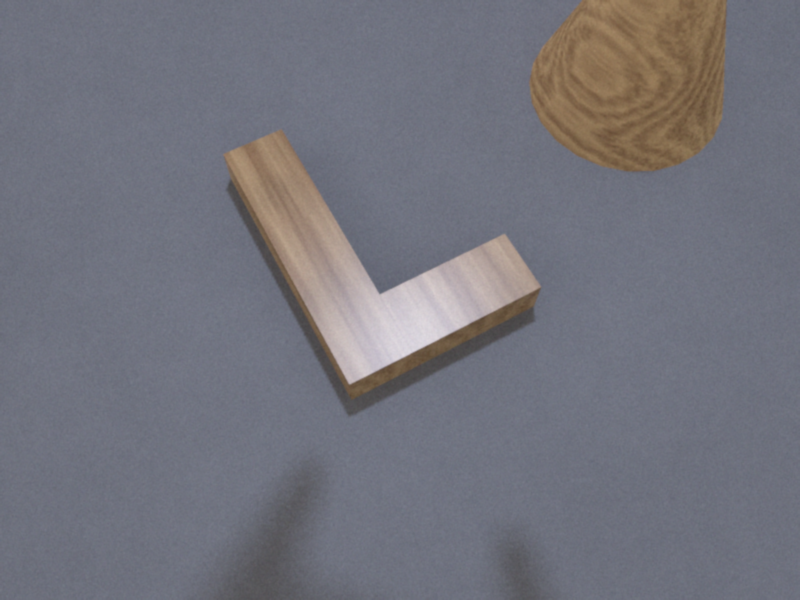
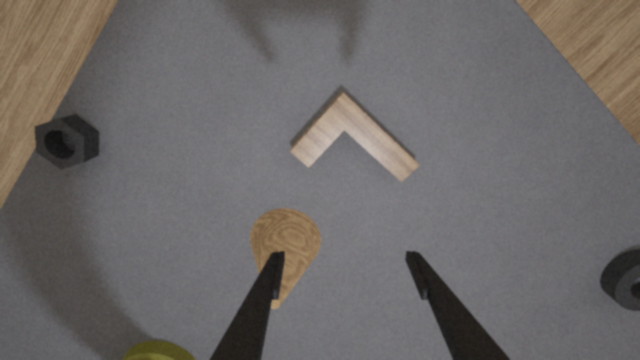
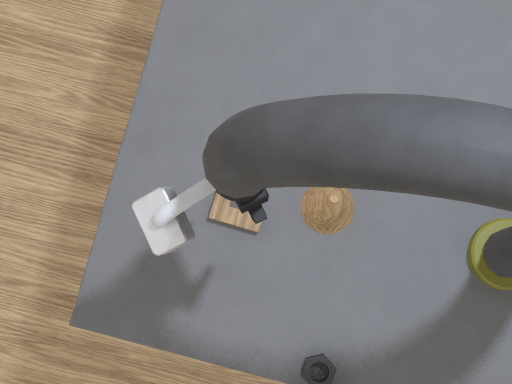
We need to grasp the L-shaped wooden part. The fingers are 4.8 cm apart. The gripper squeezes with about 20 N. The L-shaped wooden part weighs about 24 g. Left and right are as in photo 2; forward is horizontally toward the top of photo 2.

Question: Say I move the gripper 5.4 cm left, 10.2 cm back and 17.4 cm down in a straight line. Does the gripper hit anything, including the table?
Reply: Yes.
